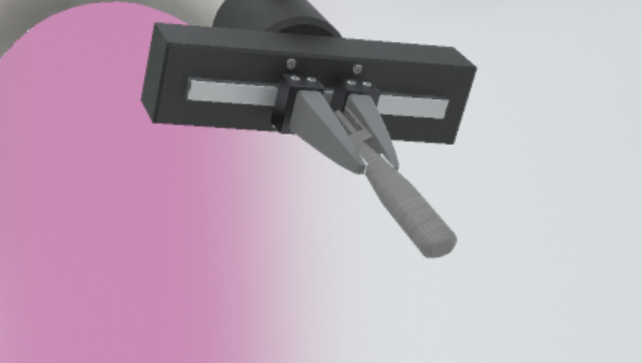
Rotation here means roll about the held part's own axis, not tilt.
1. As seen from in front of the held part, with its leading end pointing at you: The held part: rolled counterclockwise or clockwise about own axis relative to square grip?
Counterclockwise

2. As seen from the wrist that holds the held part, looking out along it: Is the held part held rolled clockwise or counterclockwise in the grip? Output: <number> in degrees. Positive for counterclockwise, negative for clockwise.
-29

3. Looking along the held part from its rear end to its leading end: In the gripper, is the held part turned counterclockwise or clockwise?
Clockwise

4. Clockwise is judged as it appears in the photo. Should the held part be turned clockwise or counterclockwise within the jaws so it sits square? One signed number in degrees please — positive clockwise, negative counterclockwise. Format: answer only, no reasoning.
29
